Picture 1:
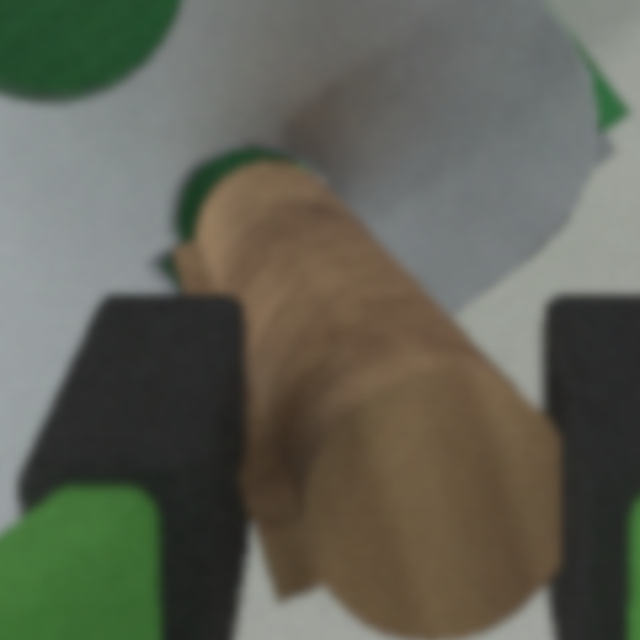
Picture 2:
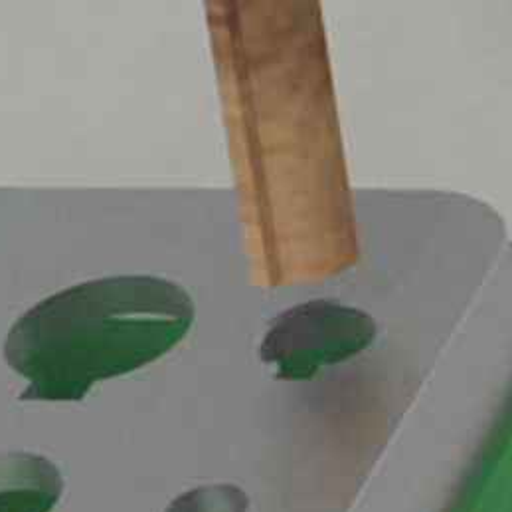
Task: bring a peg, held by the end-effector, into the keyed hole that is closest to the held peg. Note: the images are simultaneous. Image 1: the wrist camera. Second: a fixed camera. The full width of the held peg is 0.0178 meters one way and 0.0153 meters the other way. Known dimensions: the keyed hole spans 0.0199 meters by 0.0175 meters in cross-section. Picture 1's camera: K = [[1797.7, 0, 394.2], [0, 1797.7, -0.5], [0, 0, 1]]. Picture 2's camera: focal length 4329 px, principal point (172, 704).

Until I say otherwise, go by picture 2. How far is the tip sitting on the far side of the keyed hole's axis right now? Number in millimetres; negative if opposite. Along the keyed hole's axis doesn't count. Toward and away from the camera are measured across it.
2.8

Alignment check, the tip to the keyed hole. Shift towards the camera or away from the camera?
Towards

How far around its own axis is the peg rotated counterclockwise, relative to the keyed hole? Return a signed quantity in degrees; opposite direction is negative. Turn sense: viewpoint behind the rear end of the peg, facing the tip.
-21

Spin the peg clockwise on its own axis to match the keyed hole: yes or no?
No

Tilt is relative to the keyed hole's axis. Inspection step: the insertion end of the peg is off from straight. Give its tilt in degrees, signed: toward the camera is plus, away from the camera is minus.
9°

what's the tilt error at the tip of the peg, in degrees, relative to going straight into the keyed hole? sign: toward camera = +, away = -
+9°

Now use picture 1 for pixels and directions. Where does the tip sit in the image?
(271, 235)

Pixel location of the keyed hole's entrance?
(253, 227)

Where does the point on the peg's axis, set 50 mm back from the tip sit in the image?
(341, 347)

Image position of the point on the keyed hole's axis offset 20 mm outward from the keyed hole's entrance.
(245, 282)

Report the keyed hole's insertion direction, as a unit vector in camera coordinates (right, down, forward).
[-0.04, -0.15, 0.99]

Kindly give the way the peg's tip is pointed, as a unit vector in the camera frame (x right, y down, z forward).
[-0.17, -0.04, 0.98]

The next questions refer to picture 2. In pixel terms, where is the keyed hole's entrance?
(316, 333)

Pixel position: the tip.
(308, 261)

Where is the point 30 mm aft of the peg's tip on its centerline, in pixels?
(276, 67)

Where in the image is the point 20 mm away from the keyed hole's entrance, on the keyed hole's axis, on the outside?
(288, 217)

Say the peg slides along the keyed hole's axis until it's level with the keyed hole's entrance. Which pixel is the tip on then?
(322, 321)

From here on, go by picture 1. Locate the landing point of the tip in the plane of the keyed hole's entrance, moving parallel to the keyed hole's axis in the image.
(274, 208)

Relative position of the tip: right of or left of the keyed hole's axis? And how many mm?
Right, 2.1 mm

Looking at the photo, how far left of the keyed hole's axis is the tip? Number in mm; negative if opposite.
-2.1
